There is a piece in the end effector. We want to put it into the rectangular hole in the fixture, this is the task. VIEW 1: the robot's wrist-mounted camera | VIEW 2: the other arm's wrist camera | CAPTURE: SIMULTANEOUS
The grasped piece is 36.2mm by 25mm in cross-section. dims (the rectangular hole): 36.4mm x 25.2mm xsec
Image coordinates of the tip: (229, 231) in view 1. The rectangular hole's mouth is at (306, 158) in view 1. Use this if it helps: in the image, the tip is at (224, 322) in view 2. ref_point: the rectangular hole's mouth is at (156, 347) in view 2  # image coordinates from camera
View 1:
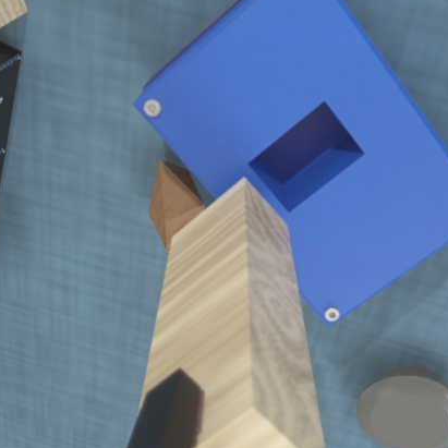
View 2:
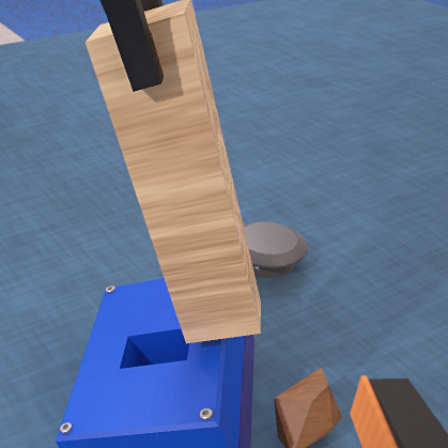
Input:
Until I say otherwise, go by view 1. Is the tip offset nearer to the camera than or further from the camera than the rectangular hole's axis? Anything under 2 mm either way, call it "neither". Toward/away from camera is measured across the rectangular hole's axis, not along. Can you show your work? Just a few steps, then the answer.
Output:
View 1: tip at (229, 231), rectangular hole at (306, 158)
View 2: tip at (224, 322), rectangular hole at (156, 347)
Let g be the gap along the axis, d the offset away from view 1's camera, and s the offset to the right in view 1
s ≈ -30.7 mm
In view 1 it looks 17.8 mm out along the axis: 0.26 g + 0.94 d + 0.21 s = 17.8
In view 2 it looks -1.5 mm out along the axis: 0.78 g + 0.33 d + 0.53 s = -1.5
Solving: g = 9.1 mm, d = 23.3 mm
=> further

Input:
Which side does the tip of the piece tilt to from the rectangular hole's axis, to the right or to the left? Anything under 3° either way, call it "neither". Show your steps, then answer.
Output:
Tip at (229, 231)
50 mm back along its center line: (228, 291)
If it were straight, that would be at (225, 285)
The difference has a component of 2.4 px to the right
At about 3.14 px/mm, that's 2.4 / 3.14 = 0.8 mm
Its back end leans asin(0.8 / 50) = 1° that way, so its tip points to the left
=> neither

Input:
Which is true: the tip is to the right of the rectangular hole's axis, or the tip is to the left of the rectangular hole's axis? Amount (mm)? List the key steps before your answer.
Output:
Tip at (229, 231), rectangular hole at (306, 158)
Gap along the axis ≈ 9.2 mm
Pushed straight in, it lands at (230, 222)
Its miss has a component of 80.1 px to the left
Scale that way ≈ 2.61 px/mm
Offset = 80.1 / 2.61 = 30.7 mm
=> left, 30.7 mm

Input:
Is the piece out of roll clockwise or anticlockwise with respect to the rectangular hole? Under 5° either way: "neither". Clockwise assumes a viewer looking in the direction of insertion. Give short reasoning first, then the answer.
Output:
Across its tip, its midline runs from (194, 259) to (266, 201)
Matched to the rectangular hole, that would run from (194, 259) to (266, 202)
So it's rolled about 1° anticlockwise
=> neither

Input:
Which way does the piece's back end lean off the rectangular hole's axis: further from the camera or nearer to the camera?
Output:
further

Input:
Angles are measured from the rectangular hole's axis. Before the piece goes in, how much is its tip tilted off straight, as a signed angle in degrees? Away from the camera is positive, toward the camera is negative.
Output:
-3°

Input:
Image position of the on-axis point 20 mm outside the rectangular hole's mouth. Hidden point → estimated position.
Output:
(310, 173)

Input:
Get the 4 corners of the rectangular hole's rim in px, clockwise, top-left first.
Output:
(247, 163), (324, 100), (365, 153), (288, 213)

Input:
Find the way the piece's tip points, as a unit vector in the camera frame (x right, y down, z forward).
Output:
[-0.02, -0.48, 0.87]

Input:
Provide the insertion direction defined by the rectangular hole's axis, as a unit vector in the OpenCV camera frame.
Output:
[0.00, -0.45, 0.89]

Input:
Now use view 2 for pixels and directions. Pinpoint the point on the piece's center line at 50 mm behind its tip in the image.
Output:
(199, 235)

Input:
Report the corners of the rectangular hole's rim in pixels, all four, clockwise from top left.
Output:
(127, 336), (192, 326), (187, 360), (119, 368)

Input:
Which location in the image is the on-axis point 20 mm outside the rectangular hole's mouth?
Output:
(144, 318)

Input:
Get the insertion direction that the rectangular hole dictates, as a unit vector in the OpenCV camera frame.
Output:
[0.30, 0.73, 0.61]

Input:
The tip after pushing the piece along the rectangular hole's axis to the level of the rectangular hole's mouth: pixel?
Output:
(228, 336)
